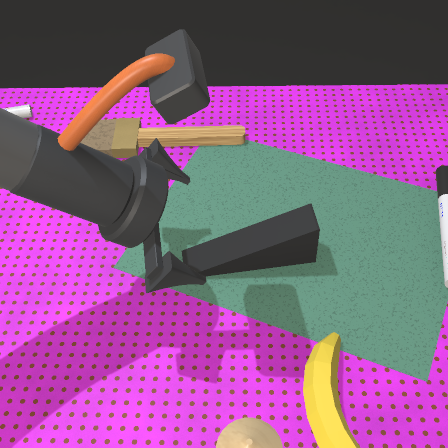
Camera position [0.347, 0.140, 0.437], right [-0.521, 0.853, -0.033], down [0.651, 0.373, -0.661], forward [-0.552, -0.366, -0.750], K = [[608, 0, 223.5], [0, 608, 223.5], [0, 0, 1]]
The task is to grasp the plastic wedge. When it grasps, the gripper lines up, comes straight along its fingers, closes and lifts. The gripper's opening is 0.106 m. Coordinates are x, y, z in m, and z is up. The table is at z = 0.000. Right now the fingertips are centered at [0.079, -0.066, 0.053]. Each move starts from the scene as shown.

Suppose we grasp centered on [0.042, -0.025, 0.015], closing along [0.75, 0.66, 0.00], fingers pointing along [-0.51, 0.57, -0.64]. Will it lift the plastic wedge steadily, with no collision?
Yes

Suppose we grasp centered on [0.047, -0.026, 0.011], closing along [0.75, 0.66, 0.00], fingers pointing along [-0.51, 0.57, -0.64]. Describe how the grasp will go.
It's held firmly, and lifts cleanly.

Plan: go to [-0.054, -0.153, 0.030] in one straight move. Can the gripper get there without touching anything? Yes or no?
Yes

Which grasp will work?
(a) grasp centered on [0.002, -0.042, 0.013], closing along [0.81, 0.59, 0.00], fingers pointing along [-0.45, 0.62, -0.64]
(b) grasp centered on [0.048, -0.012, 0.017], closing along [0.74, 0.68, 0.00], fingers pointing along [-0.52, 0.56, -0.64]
(b)

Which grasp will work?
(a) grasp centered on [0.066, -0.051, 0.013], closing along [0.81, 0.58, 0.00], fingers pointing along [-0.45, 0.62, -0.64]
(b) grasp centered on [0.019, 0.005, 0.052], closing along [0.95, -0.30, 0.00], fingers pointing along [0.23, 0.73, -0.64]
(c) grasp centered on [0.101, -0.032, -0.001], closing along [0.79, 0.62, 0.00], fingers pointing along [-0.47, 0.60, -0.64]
(a)

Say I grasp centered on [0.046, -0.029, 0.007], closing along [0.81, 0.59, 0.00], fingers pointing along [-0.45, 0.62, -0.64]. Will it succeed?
Yes

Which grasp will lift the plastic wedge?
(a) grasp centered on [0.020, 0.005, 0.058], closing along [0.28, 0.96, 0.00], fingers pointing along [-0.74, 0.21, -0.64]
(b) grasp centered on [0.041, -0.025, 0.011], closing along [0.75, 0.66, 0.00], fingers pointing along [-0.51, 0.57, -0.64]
(b)

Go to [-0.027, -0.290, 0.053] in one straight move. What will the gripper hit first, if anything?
Nothing
